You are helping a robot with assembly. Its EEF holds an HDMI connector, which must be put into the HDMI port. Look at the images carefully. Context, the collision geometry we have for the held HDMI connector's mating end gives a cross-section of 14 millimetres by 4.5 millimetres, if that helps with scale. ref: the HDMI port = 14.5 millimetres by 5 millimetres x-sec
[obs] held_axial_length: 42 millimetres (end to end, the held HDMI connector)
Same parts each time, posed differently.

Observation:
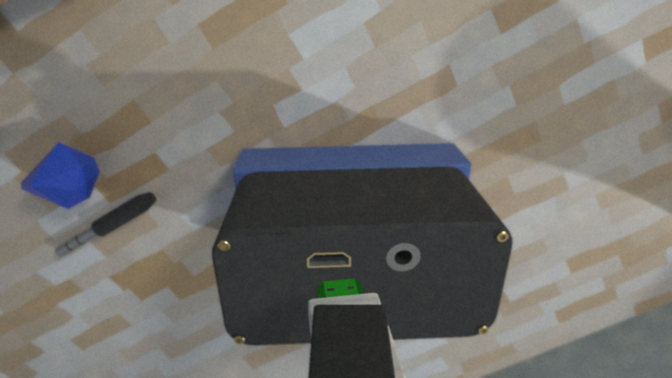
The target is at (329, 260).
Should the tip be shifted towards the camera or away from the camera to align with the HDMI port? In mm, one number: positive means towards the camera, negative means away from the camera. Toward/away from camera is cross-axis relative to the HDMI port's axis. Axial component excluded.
-4
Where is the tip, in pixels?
(338, 285)

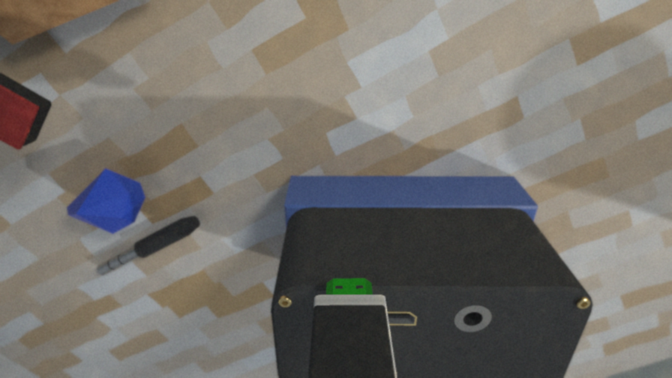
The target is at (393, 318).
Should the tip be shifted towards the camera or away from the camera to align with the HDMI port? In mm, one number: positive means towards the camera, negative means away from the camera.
-19
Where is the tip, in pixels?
(348, 283)

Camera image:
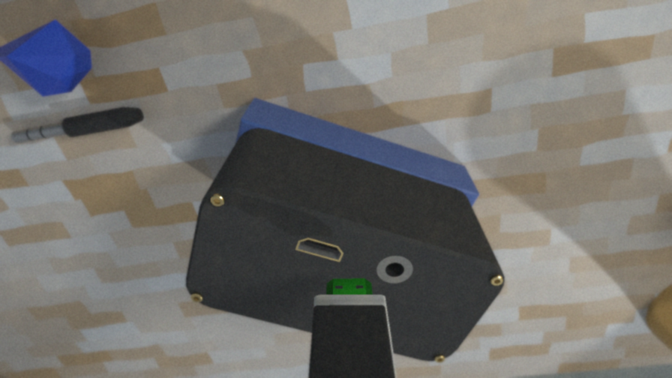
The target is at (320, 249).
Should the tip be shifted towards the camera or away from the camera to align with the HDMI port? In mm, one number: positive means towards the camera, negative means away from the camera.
3
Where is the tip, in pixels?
(348, 283)

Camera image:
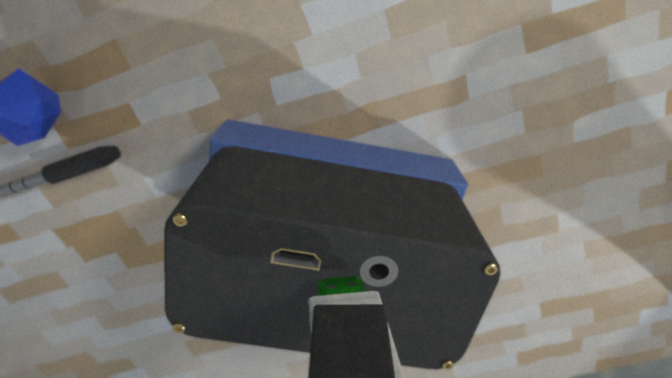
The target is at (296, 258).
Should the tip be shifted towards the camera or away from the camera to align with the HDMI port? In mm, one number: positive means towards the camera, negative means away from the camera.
4
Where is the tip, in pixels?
(339, 281)

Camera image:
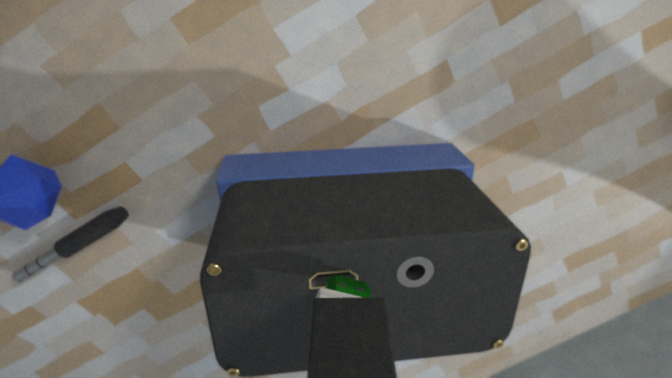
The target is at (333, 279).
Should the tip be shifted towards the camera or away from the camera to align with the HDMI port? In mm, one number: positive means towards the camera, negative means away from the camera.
0
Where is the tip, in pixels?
(348, 283)

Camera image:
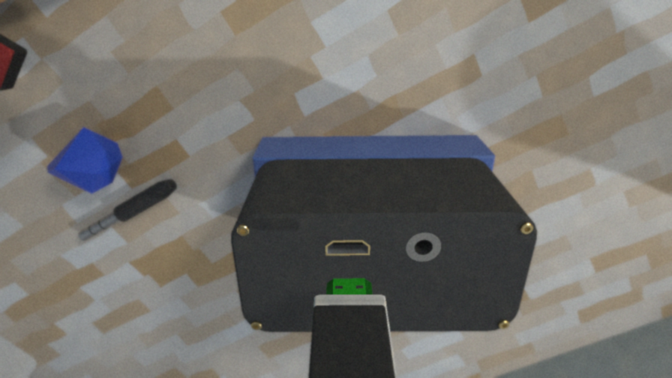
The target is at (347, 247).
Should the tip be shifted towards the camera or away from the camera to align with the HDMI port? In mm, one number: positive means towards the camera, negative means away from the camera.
0
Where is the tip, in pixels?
(348, 283)
